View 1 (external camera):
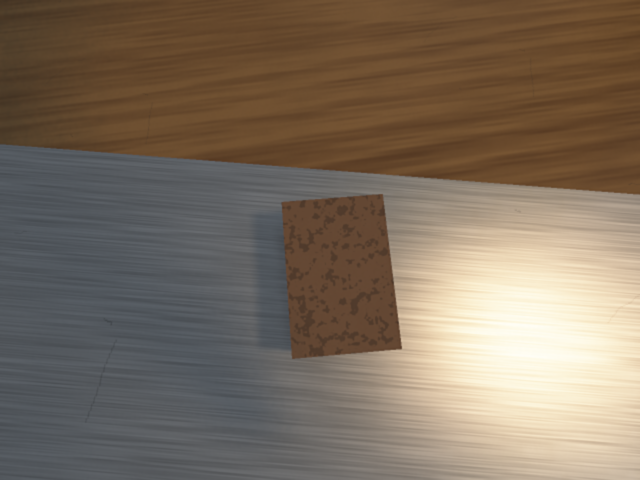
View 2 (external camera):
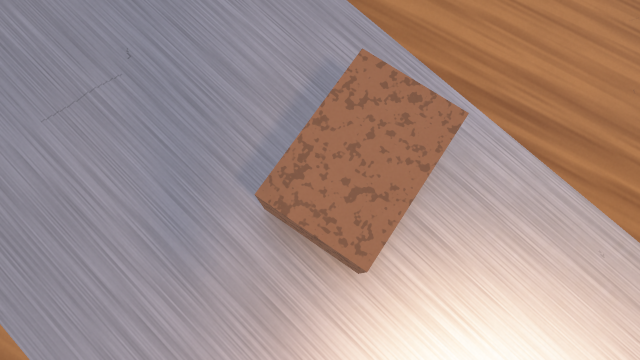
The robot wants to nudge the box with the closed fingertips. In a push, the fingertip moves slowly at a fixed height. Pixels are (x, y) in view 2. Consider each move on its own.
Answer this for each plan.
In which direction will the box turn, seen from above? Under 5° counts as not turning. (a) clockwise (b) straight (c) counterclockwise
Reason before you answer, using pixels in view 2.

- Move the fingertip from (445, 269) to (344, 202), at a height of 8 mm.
Center of mass: (360, 164)
Looking along the push, its line passes 16 mm left of the center of mass.
Pushing on the left turns it clockwise.
Answer: a

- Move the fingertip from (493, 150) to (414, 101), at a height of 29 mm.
Center of mass: (360, 164)
Looking along the push, its line passes 32 mm right of the center of mass.
Pushing on the right turns it counterclockwise.
Answer: c

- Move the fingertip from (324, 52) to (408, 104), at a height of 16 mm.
Center of mass: (360, 164)
Looking along the push, its line passes 36 mm left of the center of mass.
Pushing on the left turns it clockwise.
Answer: a

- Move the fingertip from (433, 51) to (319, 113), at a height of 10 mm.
Center of mass: (360, 164)
Looking along the push, its line passes 31 mm right of the center of mass.
Pushing on the right turns it counterclockwise.
Answer: c

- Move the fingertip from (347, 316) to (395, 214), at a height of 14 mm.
Center of mass: (360, 164)
Looking along the push, its line passes 23 mm right of the center of mass.
Pushing on the right turns it counterclockwise.
Answer: c
